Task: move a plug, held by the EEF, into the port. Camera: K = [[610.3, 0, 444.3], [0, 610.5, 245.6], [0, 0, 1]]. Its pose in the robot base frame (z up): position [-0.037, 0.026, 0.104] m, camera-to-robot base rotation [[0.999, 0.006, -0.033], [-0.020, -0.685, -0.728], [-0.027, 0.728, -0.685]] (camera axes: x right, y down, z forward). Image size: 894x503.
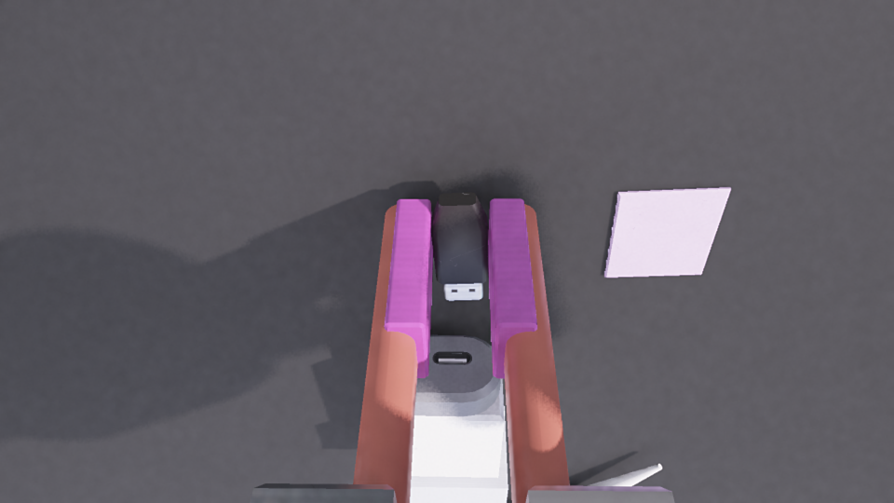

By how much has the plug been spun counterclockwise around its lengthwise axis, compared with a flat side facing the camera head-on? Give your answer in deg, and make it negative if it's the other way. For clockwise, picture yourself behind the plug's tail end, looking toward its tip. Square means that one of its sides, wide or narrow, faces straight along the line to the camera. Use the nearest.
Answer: -2.6
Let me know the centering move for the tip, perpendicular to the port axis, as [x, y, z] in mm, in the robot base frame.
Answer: [-2.6, 0.0, 1.6]
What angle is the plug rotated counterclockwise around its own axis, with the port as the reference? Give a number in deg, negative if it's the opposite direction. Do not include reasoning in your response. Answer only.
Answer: 0.6
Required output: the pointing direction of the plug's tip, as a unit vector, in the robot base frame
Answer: [0.04, -1.00, 0.00]
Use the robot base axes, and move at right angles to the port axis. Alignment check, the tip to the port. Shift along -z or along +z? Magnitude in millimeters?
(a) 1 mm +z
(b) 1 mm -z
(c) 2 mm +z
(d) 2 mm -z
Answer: c
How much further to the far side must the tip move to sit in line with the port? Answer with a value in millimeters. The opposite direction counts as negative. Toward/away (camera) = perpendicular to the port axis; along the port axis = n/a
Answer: -2
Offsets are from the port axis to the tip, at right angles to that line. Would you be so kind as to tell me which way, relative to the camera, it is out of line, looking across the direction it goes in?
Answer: Away from the camera
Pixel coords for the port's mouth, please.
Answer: [452, 358]
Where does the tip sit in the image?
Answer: [463, 295]
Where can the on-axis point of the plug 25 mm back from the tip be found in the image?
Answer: [458, 210]
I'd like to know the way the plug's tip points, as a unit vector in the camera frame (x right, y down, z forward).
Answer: [0.06, 0.68, 0.73]
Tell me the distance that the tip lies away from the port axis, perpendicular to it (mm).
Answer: 3 mm
